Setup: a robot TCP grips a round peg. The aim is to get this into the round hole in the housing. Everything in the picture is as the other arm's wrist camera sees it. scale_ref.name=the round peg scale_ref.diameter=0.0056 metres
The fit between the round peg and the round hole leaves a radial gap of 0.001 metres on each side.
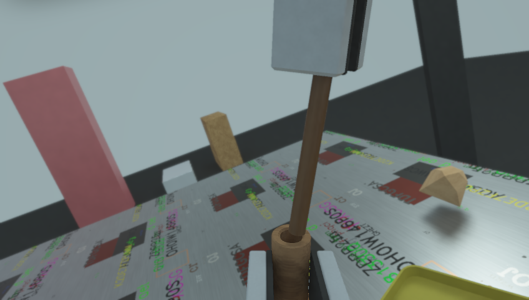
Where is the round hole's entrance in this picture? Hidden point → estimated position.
(291, 234)

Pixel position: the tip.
(296, 231)

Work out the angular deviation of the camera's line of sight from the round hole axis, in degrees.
54

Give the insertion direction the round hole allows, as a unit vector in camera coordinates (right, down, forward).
[0.01, 0.94, 0.35]

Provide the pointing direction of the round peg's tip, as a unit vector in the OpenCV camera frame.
[-0.12, 0.95, 0.27]

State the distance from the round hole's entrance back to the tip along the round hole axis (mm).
2.7

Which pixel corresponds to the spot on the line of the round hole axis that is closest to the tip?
(291, 228)

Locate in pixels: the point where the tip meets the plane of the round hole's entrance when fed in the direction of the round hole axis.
(296, 238)

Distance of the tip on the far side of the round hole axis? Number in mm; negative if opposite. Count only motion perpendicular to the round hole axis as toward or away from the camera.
-1.7

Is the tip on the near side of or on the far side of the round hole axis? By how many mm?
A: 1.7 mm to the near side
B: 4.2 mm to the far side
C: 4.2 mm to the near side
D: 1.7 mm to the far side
A

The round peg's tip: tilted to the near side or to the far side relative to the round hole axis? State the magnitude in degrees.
5° to the near side

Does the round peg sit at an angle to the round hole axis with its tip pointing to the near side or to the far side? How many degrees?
5° to the near side

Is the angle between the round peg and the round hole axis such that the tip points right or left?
left

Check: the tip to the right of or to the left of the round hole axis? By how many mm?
1.8 mm right
